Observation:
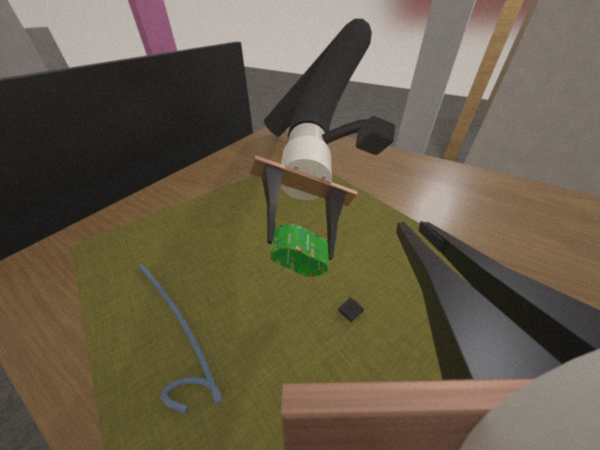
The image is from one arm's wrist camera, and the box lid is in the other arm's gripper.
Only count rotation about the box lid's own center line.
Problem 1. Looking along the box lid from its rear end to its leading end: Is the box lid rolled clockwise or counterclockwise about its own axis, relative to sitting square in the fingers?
counterclockwise

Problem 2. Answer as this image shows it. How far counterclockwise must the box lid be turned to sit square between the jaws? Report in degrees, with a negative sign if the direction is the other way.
15
